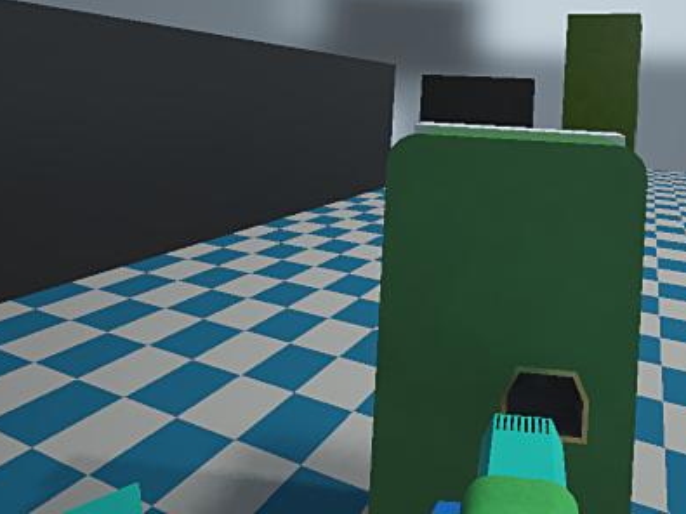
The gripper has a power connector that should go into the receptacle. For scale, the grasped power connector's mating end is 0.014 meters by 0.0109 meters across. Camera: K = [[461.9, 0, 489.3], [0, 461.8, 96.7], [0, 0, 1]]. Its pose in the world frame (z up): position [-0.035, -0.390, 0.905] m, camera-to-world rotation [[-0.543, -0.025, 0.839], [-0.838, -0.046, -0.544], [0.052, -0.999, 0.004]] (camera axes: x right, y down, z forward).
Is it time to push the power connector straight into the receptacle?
Not yet. Move the power connector 4.4 mm right and 2.3 mm toward the camera. Then guide it straight in.
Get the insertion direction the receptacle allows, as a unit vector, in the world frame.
[0.80, -0.61, 0.00]
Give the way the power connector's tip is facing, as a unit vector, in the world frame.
[0.79, -0.62, 0.01]
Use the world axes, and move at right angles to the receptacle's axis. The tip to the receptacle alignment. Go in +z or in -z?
+z
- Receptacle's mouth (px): (544, 404)
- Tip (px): (522, 446)
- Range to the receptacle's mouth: 10.8 cm
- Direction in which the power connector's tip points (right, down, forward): [0.09, 0.00, 1.00]
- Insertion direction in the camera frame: [0.08, 0.01, 1.00]
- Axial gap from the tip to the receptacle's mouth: 7.9 mm
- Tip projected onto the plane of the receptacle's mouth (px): (522, 415)
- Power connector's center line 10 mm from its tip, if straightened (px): (521, 494)
